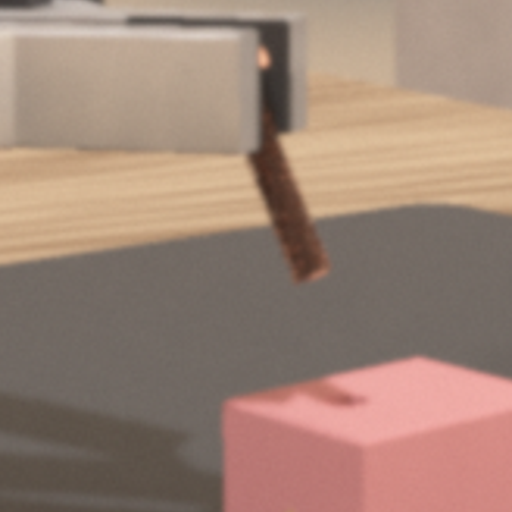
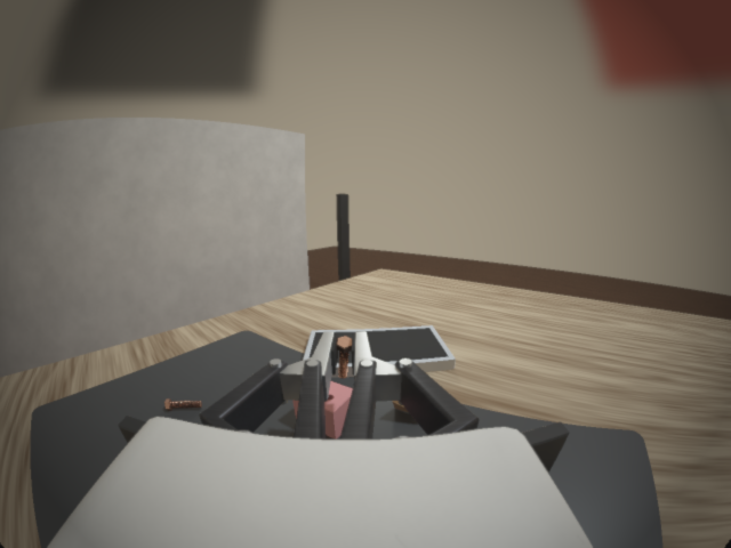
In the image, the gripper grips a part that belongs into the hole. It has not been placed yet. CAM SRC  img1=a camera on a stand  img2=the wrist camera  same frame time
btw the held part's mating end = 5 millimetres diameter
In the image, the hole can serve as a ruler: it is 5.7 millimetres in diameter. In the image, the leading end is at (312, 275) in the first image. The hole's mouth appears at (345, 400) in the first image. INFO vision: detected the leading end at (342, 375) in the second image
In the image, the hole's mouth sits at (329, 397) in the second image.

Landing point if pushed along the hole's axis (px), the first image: (313, 418)
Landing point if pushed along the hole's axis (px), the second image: (344, 398)
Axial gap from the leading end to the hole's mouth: 16.5 mm
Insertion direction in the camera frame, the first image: [0.00, 1.00, 0.07]
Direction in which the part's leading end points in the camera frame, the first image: [0.36, 0.93, 0.06]
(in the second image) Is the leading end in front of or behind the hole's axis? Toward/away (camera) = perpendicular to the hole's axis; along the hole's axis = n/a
In front
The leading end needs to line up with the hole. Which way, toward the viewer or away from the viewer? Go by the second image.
Away
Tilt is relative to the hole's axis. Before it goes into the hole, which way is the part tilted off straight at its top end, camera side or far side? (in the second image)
Camera side
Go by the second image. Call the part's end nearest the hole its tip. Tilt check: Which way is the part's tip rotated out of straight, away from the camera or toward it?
The tip is rotated 21° away from the camera.
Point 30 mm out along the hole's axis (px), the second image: (325, 353)
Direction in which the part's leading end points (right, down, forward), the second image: [-0.09, 0.84, 0.53]
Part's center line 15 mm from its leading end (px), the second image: (343, 358)
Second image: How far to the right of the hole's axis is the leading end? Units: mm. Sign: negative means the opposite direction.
8.7
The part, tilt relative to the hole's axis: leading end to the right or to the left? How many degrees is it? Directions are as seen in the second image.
Left, 3°
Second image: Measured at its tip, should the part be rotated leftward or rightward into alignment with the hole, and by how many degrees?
Rightward, 3°
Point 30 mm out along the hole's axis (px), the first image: (343, 146)
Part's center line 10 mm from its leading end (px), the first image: (280, 194)
